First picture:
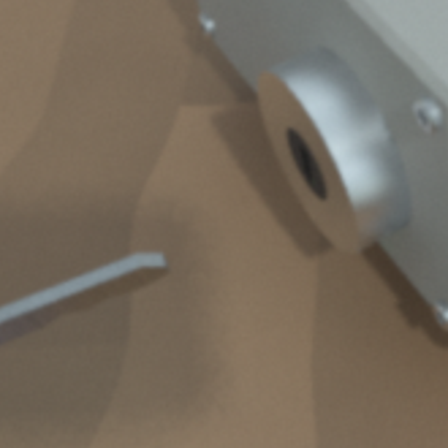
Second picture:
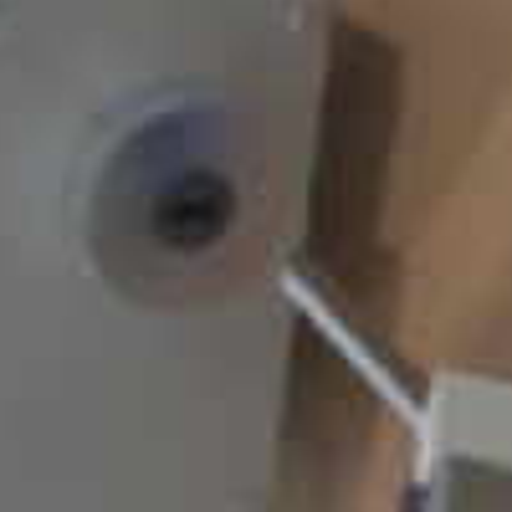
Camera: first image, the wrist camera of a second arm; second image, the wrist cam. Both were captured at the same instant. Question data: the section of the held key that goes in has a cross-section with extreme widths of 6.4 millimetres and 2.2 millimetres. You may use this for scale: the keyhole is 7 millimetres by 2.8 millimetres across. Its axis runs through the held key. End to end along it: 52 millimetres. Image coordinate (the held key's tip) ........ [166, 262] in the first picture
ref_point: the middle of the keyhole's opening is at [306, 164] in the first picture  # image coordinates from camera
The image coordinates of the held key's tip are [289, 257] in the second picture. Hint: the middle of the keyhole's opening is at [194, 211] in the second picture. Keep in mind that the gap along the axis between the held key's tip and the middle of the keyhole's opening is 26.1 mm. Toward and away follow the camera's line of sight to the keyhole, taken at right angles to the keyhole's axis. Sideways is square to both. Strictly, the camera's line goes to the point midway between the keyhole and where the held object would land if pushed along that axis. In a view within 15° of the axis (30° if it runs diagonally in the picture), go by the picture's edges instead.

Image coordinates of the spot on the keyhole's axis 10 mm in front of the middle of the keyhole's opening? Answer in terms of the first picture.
[248, 192]

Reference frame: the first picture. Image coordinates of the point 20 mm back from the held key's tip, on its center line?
[36, 314]

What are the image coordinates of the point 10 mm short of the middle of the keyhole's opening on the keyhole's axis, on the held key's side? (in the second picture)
[227, 241]

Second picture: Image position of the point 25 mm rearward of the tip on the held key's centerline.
[415, 391]

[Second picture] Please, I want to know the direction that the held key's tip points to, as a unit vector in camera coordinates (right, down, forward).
[-0.65, -0.65, 0.39]

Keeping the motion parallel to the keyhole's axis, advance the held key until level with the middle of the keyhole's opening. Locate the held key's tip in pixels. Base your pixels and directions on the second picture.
[196, 175]

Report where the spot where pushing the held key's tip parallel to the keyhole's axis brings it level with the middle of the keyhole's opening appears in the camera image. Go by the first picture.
[323, 184]

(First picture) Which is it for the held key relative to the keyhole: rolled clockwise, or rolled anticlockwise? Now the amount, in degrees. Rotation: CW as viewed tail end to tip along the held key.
Hard to tell from this view: probably between 14° clockwise and 15° anticlockwise. I'd look again from closer, or from another side.

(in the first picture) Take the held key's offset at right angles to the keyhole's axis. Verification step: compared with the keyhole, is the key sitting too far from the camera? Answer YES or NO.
NO

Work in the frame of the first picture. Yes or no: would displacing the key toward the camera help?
No

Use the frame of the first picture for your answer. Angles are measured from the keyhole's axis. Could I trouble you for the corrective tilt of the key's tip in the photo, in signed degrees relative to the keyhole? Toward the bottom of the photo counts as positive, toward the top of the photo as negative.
-5°

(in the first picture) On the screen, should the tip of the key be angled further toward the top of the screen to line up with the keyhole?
Yes

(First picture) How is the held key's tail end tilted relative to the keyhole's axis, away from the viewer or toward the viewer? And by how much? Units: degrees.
away, 19°

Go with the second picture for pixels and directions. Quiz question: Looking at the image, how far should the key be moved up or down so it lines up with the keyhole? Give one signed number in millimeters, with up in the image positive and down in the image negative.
-4 mm

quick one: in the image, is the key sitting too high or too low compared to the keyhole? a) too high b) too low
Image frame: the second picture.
a

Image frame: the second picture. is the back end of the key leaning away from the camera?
yes
